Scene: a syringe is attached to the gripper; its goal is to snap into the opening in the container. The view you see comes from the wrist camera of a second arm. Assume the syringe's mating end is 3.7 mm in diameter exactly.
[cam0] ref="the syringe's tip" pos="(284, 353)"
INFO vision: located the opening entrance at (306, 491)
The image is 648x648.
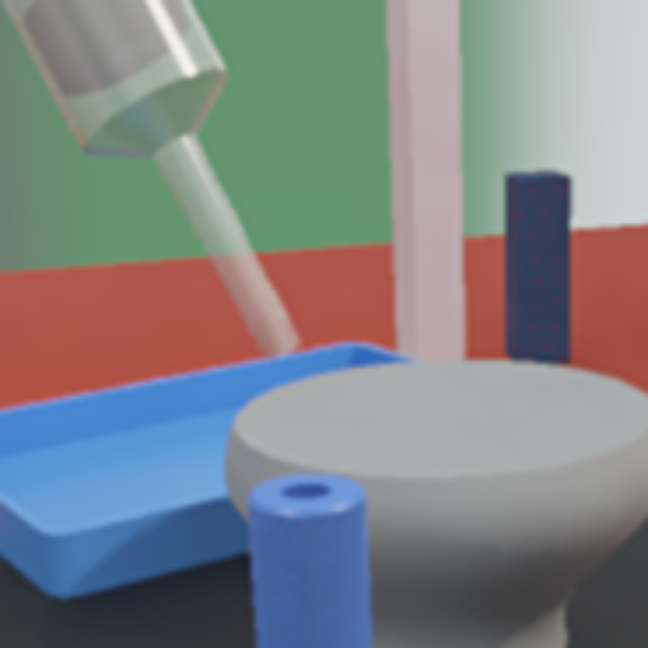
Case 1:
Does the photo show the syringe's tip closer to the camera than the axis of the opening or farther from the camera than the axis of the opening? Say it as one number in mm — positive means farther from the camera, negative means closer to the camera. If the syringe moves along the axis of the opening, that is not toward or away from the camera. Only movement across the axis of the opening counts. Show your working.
Bottom at (284, 353), opening at (306, 491)
Gap along the axis ≈ 11.9 mm
Pushed straight in, it lands at (292, 493)
Its miss has a component of 1.2 px closer to the camera
Scale that way ≈ 3.93 px/mm
Offset = 1.2 / 3.93 = 0.3 mm
Answer: -0.3

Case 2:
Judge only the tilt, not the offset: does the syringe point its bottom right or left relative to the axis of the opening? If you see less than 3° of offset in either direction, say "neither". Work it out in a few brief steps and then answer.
Bottom at (284, 353)
20 mm back along its center line: (165, 131)
If it were straight, that would be at (269, 94)
The difference has a component of 108.8 px left
At about 12.88 px/mm, that's 108.8 / 12.88 = 8.4 mm
Its tail end leans asin(8.4 / 20) = 25° that way, so its bottom points right
Answer: Right

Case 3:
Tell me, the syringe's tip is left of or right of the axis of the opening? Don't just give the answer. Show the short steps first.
Bottom at (284, 353), opening at (306, 491)
Gap along the axis ≈ 11.9 mm
Pushed straight in, it lands at (292, 493)
Its miss has a component of 14.1 px left
Scale that way ≈ 12.05 px/mm
Offset = 14.1 / 12.05 = 1.2 mm
Answer: Left

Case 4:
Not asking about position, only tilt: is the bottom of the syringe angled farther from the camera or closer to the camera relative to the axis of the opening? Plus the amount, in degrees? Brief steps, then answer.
If it were straight, the syringe would be seen about 76° from end-on
It's seen about 93° from end-on
Its tail end leans 93 - 76 = 17° farther from the camera, so its bottom points closer to the camera
Answer: 17° closer

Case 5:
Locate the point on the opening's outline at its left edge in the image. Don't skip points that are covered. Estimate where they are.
(280, 492)

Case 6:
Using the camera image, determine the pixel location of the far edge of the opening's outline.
(305, 483)

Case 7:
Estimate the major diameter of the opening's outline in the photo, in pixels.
51

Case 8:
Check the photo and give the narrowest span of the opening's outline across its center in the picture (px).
17

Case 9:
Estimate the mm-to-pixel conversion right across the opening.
12.0
